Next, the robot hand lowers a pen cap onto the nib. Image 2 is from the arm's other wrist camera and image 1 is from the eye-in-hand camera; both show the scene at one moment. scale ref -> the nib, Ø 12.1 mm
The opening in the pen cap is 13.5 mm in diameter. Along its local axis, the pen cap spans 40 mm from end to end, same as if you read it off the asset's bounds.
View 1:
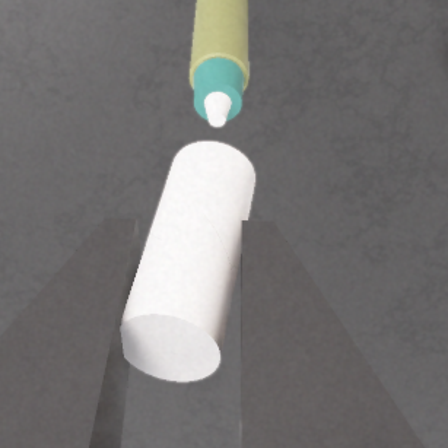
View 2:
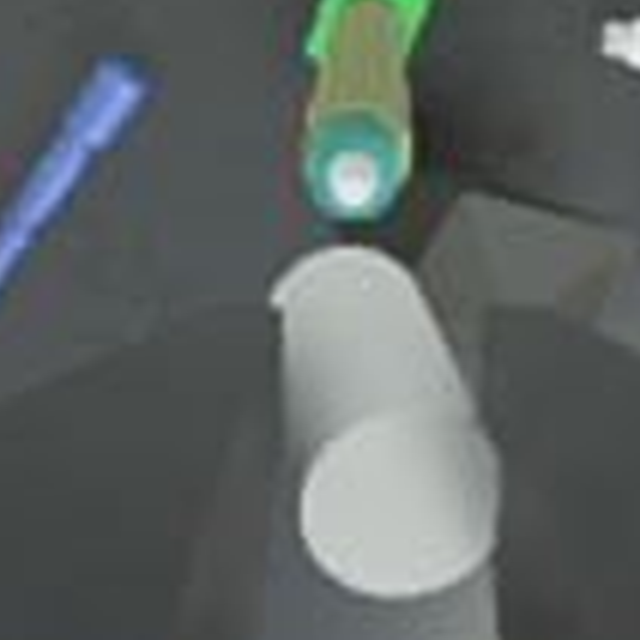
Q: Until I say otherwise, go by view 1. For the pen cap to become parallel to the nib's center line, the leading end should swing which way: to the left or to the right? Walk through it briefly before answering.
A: Leading end at (213, 173)
30 mm back along its center line: (181, 297)
If it were straight, that would be at (208, 296)
The difference has a component of 26.9 px to the left
At about 6.24 px/mm, that's 26.9 / 6.24 = 4.3 mm
Its tail end leans asin(4.3 / 30) = 8° that way, so its leading end points to the right
Answer: left

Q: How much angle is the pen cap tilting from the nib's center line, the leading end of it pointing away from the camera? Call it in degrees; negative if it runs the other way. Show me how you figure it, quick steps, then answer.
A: Leading end at (213, 173)
30 mm back along its center line: (181, 297)
If it were straight, that would be at (208, 296)
The difference has a component of 3.6 px further from the camera
At about 4.19 px/mm, that's 3.6 / 4.19 = 0.9 mm
Its tail end leans asin(0.9 / 30) = 2° that way, so its leading end points nearer to the camera
Answer: -2

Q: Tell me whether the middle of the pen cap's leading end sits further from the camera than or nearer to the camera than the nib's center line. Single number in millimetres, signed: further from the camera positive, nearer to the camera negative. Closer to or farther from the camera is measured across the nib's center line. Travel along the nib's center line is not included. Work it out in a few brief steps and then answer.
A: View 1: leading end at (213, 173), nib at (217, 120)
View 2: leading end at (345, 321), nib at (352, 191)
Let g be the gap along the axis, d the offset away from view 1's camera, and s the offset to the right in view 1
s ≈ -0.2 mm
In view 1 it looks 10.2 mm out along the axis: 0.6 g + 0.8 d = 10.2
In view 2 it looks 13.3 mm out along the axis: 0.29 g - 0.96 d + 0.03 s = 13.3
Solving: g = 25.3 mm, d = -6.2 mm
Answer: -6.2
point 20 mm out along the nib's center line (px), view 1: (214, 179)
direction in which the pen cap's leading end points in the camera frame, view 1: [0.19, -0.58, 0.79]
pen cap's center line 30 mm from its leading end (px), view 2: (387, 449)
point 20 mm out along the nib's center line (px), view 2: (347, 246)
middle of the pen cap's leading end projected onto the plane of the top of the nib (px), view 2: (351, 241)
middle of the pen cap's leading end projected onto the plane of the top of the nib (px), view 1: (217, 97)

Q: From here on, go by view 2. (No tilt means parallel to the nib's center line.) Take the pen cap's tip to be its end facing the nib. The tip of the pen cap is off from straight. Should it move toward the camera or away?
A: toward
